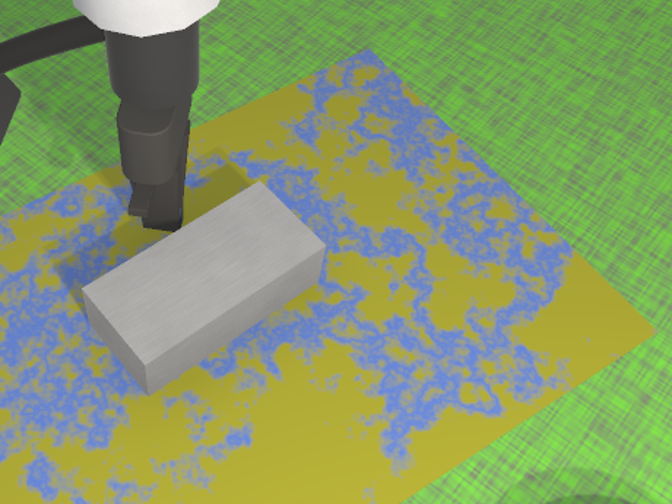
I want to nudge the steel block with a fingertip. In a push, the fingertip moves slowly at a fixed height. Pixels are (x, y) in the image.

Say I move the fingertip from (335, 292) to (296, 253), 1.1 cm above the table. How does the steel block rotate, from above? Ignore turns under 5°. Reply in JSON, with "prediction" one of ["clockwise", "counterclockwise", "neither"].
{"prediction": "counterclockwise"}
